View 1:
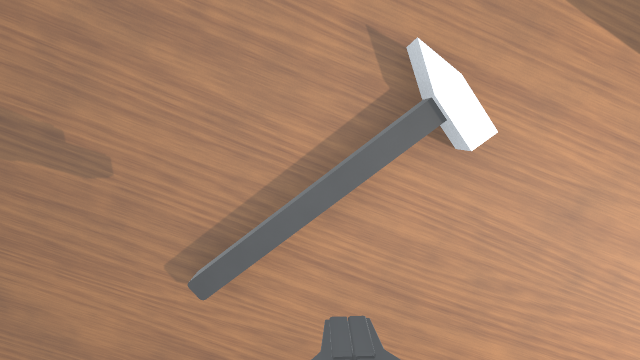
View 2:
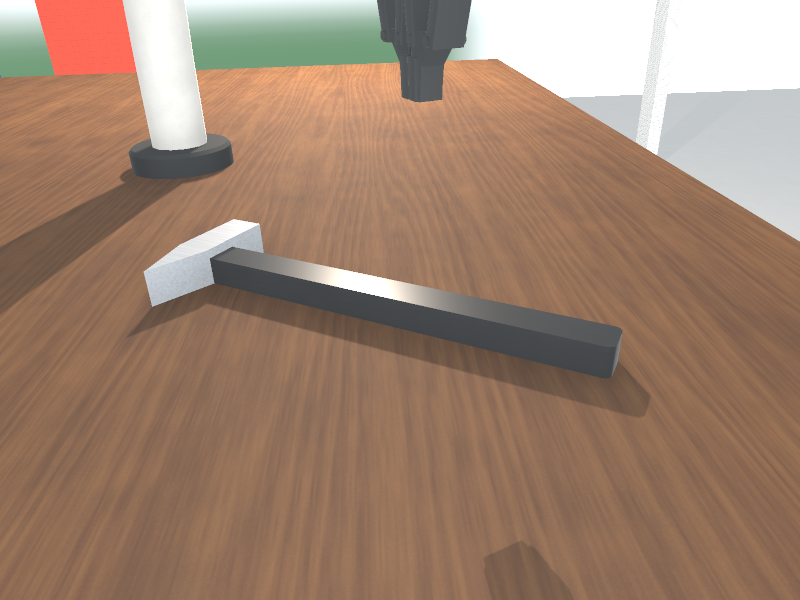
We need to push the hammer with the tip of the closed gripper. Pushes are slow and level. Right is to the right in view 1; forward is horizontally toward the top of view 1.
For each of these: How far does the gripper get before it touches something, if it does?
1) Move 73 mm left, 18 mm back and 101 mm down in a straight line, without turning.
About 106 mm
